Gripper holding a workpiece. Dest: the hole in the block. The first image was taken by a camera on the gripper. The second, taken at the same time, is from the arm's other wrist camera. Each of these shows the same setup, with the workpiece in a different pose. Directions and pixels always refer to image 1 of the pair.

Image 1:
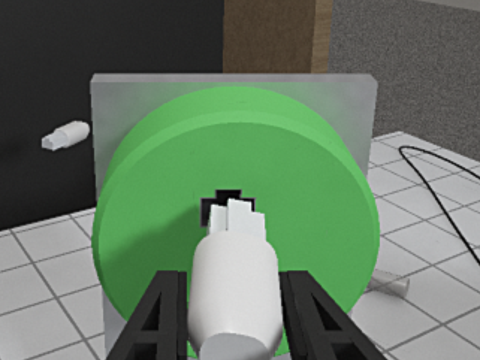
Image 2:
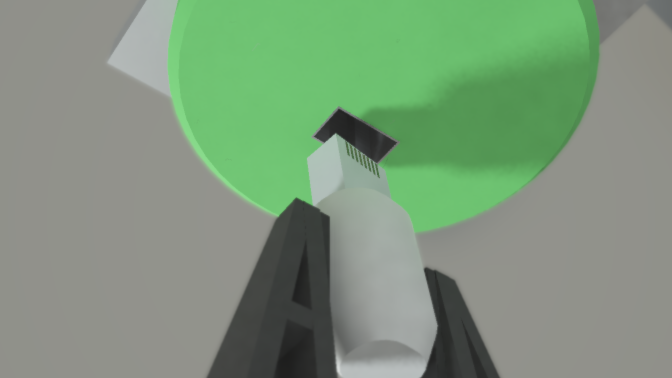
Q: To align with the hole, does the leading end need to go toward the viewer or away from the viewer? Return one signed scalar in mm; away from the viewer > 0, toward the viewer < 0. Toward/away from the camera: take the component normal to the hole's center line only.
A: 0.9

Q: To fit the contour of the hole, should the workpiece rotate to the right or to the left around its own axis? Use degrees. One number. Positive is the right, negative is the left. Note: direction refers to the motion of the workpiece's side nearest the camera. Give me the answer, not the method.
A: -9

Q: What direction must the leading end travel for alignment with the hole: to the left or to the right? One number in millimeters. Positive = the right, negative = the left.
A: -1.4

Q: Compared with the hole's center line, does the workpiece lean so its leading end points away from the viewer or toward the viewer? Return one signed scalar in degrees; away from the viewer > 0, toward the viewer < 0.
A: -3

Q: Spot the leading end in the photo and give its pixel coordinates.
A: (235, 221)

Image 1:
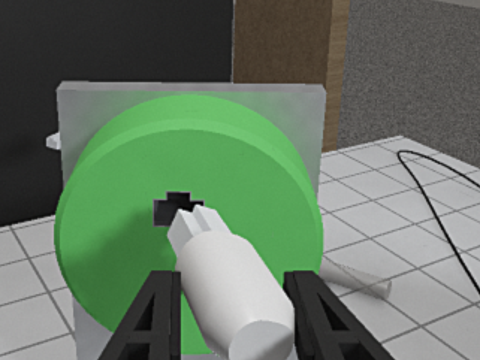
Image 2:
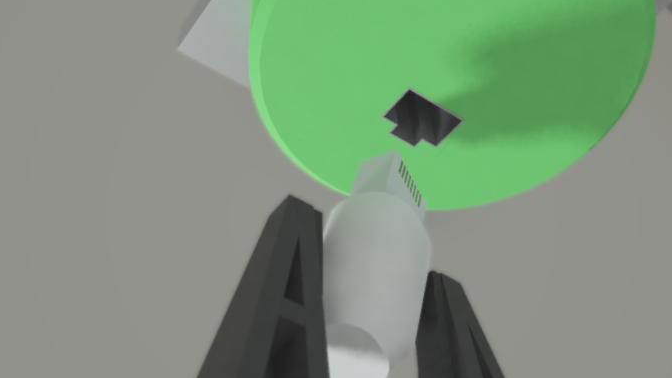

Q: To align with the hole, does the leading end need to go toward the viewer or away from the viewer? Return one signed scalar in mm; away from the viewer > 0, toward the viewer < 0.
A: 4.9

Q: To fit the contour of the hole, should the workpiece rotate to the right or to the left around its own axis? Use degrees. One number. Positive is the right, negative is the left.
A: -24

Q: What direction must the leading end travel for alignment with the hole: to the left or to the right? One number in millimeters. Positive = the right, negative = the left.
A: -4.2

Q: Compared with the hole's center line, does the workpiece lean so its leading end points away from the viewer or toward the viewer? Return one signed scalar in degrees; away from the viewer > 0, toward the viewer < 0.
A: 2

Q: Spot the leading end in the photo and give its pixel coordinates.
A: (195, 228)

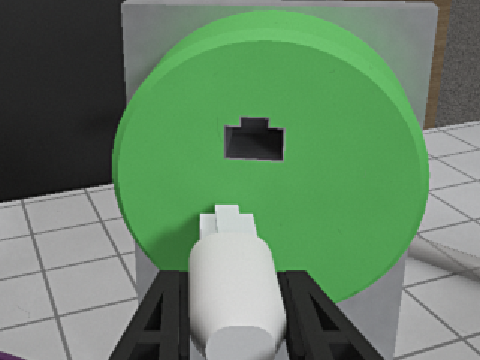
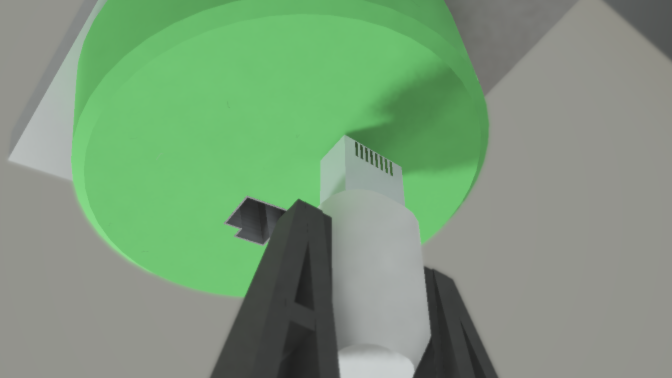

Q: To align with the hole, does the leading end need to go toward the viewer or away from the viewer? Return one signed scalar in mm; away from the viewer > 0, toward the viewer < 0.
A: -20.5

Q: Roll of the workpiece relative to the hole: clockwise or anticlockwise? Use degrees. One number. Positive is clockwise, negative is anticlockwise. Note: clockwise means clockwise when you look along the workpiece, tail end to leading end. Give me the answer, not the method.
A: 1

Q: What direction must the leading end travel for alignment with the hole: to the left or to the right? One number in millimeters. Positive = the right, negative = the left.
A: 2.1

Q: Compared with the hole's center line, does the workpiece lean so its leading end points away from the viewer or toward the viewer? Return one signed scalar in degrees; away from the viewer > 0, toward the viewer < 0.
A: 2

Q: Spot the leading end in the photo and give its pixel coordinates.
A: (225, 226)

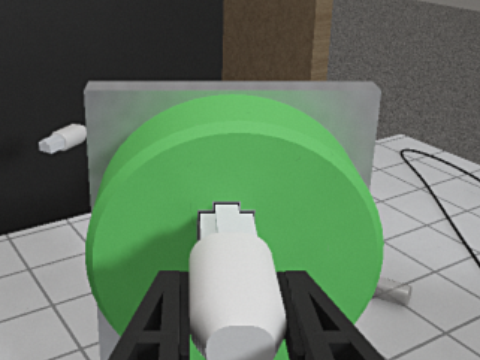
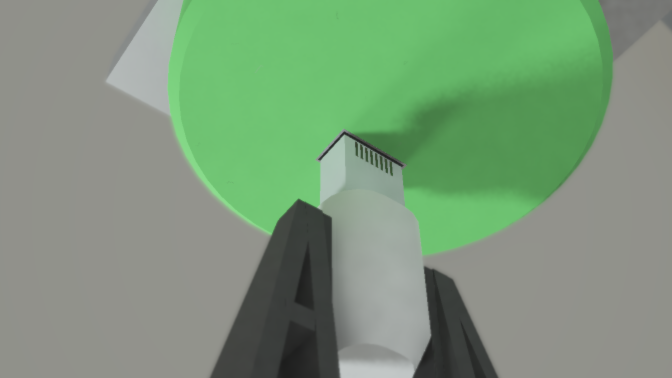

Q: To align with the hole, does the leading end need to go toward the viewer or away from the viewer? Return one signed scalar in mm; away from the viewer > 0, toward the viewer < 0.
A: 0.0

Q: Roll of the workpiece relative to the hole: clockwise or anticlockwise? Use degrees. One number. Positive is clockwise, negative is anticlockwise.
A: 0

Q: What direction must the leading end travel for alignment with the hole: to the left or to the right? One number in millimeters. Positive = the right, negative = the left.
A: 0.0

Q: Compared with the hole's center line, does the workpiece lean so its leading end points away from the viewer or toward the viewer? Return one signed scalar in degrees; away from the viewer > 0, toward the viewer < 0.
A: 0

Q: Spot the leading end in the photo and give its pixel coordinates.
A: (225, 226)

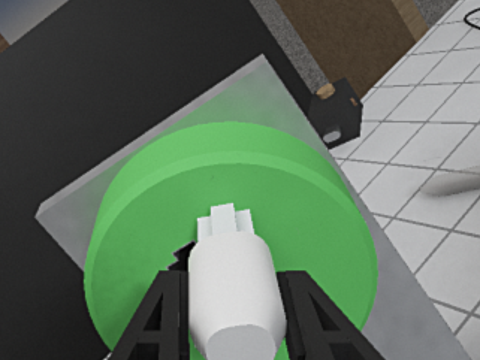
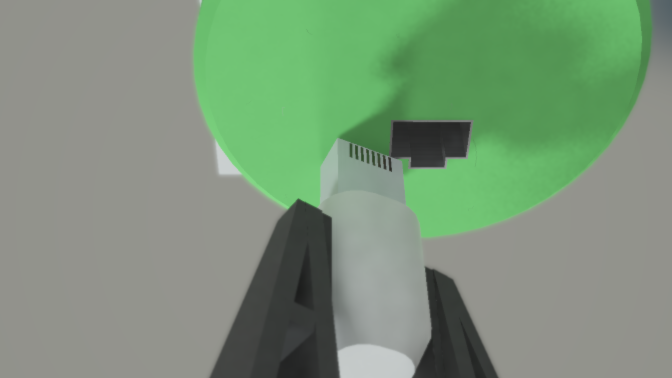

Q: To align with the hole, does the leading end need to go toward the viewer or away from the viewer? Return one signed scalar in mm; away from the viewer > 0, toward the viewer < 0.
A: 9.7

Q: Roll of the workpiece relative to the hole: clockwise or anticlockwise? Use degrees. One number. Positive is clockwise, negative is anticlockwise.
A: 24

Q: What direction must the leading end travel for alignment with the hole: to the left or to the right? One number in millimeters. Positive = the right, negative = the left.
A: -6.9

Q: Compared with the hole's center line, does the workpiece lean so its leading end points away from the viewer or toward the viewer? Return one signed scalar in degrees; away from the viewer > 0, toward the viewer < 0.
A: 0

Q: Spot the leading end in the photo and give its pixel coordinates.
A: (225, 226)
